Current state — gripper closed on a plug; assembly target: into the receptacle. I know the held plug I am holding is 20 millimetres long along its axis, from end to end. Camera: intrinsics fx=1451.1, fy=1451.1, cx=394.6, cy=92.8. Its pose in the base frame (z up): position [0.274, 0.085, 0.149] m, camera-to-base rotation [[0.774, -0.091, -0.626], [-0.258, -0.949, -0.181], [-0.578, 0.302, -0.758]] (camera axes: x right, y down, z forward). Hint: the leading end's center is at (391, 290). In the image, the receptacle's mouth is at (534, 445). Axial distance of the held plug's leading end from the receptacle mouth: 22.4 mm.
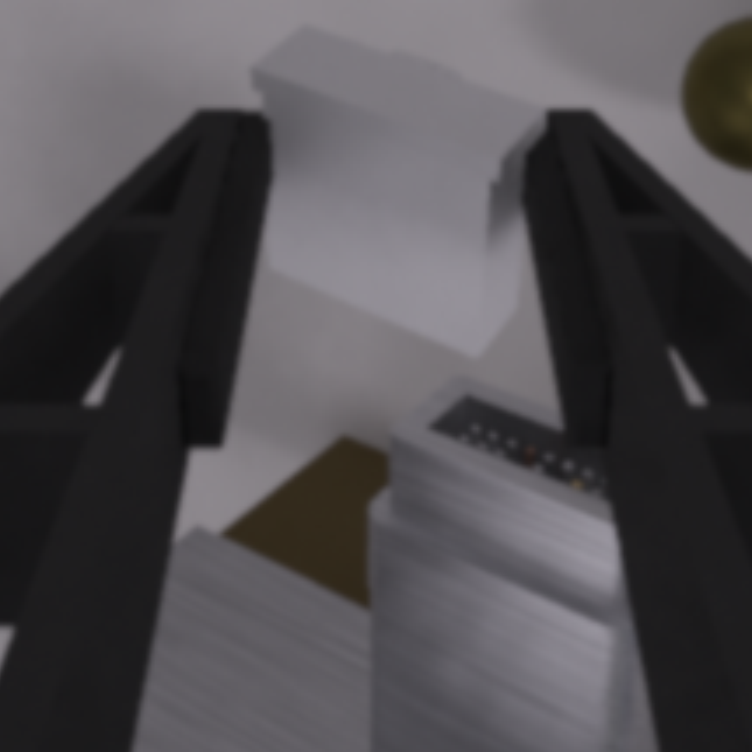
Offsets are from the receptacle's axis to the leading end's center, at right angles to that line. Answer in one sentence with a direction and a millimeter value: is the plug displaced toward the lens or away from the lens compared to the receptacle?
It is displaced 11.6 mm toward the lens.
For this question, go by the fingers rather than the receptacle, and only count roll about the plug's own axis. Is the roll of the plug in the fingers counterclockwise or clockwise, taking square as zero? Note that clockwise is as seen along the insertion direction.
Clockwise
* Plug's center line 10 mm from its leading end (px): (393, 192)
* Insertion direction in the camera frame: [0.00, 0.93, 0.37]
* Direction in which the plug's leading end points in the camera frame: [-0.02, 0.82, 0.57]
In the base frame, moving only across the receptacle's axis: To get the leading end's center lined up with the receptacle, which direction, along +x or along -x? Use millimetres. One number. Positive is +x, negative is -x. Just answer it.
4.2
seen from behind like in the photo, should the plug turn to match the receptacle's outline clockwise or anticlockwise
clockwise
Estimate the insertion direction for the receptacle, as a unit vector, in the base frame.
[-0.31, -0.95, 0.00]
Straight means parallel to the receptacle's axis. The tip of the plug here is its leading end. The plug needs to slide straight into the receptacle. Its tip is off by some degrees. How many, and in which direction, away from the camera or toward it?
13 degrees, away from the camera.
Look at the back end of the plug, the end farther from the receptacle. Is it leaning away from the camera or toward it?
Toward it
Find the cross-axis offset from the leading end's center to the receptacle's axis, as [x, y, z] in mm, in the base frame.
[4.2, -1.4, -16.5]
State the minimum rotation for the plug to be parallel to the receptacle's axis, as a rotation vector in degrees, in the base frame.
[-10, 3, 9]
